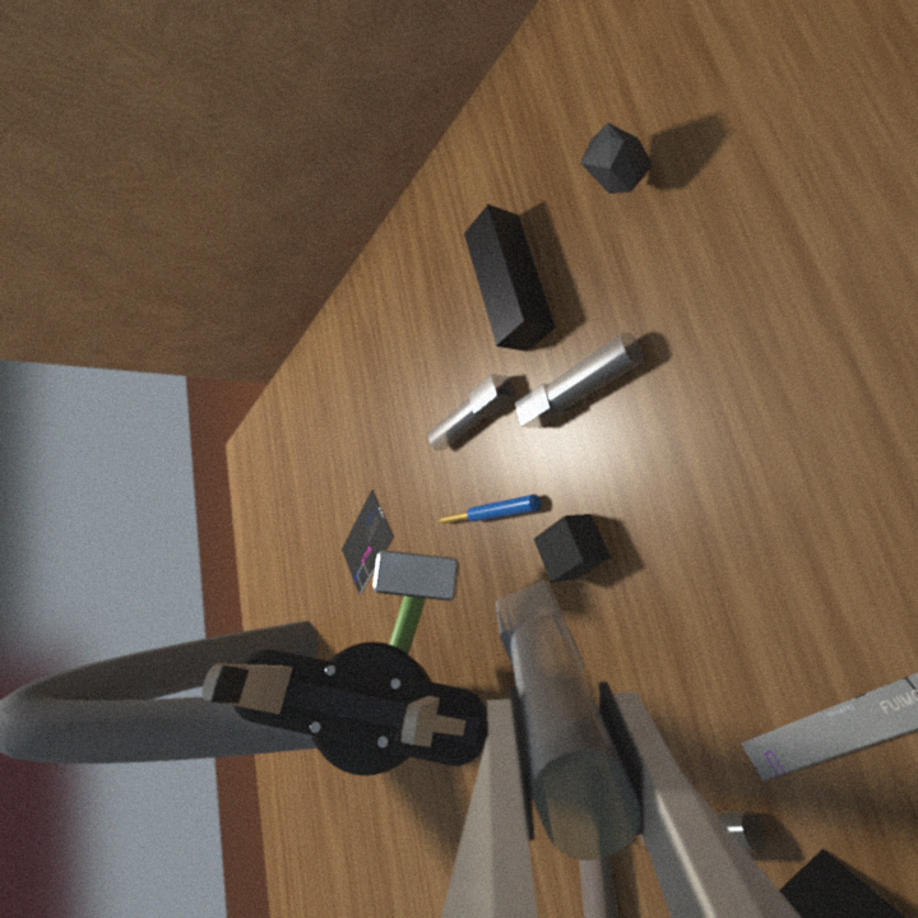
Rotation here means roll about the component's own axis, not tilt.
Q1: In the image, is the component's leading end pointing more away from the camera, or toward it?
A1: away

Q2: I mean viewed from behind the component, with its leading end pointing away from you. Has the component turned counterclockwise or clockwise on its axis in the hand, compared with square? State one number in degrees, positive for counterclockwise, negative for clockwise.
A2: 19
